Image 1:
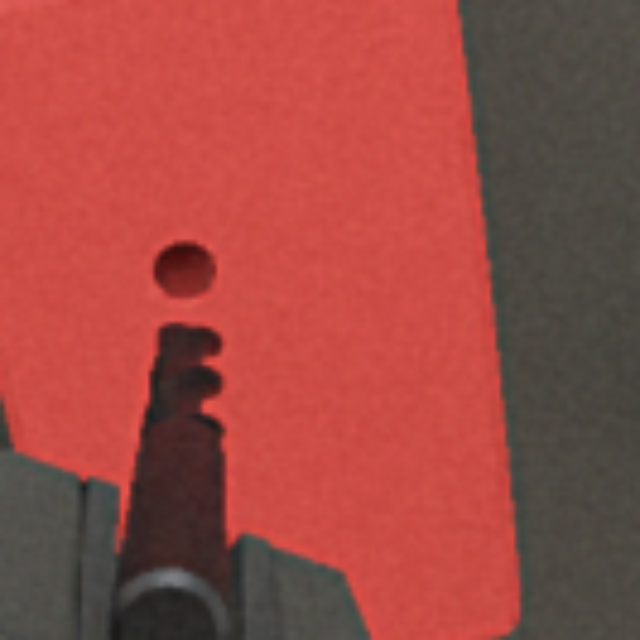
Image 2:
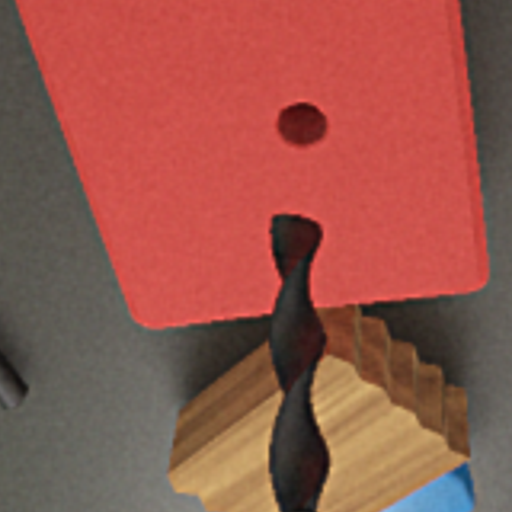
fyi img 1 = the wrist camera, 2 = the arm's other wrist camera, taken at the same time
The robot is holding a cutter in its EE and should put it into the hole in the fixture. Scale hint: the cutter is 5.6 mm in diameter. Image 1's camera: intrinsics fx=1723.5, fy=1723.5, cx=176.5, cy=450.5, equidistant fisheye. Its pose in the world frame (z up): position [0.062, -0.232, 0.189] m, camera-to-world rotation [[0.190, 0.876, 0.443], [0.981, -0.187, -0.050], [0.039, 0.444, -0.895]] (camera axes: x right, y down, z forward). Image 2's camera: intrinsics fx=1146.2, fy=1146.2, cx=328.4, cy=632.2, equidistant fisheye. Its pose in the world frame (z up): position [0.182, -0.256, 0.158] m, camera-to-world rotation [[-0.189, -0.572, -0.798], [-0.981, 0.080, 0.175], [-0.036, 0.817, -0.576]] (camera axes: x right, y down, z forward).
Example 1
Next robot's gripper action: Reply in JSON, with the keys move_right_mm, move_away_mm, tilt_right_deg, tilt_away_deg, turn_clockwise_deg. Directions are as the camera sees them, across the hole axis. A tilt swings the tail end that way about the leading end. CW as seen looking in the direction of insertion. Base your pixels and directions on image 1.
{"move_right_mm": 0.3, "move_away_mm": 1.2, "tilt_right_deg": 2, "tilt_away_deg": 11, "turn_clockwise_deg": 0}
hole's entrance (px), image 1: (184, 272)
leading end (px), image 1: (189, 340)
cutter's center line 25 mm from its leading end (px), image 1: (184, 414)
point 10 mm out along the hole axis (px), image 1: (189, 312)
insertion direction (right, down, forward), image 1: [-0.04, -0.44, 0.90]
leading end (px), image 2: (296, 223)
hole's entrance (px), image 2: (302, 125)
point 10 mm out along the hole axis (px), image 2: (297, 169)
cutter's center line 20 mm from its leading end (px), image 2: (298, 374)
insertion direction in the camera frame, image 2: [0.04, -0.82, 0.58]
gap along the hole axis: 19.0 mm
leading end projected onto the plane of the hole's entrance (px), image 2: (305, 133)
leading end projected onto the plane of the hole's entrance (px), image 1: (180, 261)
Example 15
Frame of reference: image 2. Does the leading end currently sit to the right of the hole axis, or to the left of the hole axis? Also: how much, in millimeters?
0.5 mm right
